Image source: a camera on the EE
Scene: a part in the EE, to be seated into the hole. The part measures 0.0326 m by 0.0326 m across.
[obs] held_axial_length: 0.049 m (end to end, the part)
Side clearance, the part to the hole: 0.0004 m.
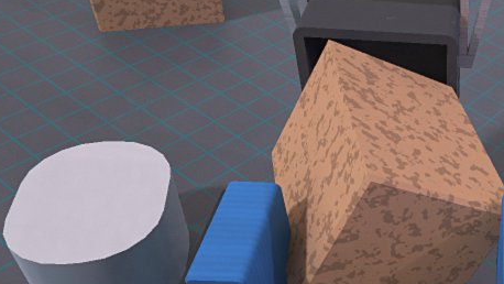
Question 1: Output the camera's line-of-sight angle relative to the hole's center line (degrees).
36
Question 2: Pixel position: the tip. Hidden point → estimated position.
(363,117)
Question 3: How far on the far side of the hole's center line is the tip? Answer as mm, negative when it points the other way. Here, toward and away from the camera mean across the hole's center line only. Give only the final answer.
1.5
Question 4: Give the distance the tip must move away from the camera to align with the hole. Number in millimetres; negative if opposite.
-1.5
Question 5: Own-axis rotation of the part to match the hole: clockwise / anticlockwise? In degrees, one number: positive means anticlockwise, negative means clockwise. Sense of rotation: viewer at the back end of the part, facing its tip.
30
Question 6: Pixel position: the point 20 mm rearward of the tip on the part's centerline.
(378,167)
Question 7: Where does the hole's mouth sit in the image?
(380,99)
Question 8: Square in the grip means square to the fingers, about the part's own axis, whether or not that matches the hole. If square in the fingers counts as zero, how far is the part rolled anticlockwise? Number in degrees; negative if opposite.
-30
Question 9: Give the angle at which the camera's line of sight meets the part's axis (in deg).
35
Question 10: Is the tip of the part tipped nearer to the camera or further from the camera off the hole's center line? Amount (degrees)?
7° further
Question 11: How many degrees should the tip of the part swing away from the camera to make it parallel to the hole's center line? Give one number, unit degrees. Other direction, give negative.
-7
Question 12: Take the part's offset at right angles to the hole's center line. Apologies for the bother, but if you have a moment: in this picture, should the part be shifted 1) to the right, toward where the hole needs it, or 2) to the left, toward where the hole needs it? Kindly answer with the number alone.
1
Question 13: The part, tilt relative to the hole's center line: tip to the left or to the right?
Left
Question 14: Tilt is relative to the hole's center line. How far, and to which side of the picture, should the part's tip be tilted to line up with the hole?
17° to the right
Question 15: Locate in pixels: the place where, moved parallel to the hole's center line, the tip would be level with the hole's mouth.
(367,100)
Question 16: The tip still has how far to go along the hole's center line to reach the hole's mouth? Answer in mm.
7.0 mm
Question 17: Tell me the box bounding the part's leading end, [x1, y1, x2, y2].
[276, 42, 446, 179]
